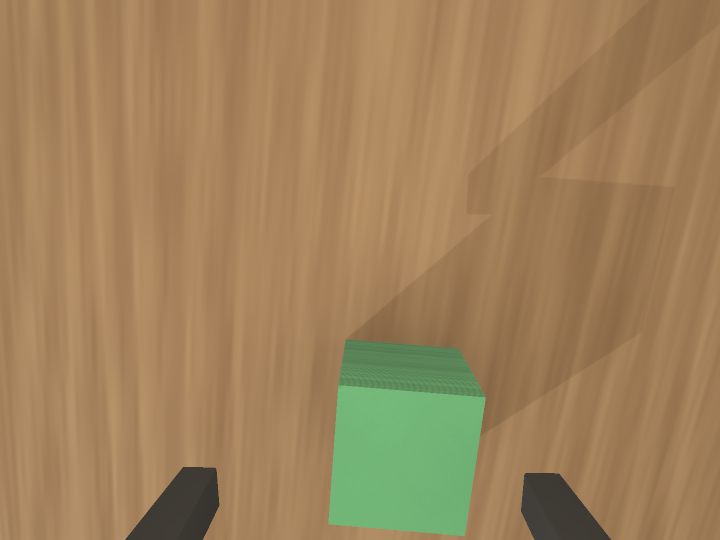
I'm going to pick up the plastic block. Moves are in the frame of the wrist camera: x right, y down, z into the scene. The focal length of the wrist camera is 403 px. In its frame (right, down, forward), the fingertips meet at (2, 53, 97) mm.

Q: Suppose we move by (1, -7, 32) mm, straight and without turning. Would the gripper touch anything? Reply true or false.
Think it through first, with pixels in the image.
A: Path of the gripper's tip: (368, 490) to (369, 414)
Height above the table: 42 mm to 9 mm
Nothing is in the way.
Answer: false

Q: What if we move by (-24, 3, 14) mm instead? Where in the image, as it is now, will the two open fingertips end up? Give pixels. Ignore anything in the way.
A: (147, 472) and (412, 477)

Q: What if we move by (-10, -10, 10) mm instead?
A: (193, 429) and (468, 433)

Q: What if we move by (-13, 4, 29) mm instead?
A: (208, 452) and (442, 456)

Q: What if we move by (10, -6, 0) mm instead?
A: (260, 464) and (566, 469)
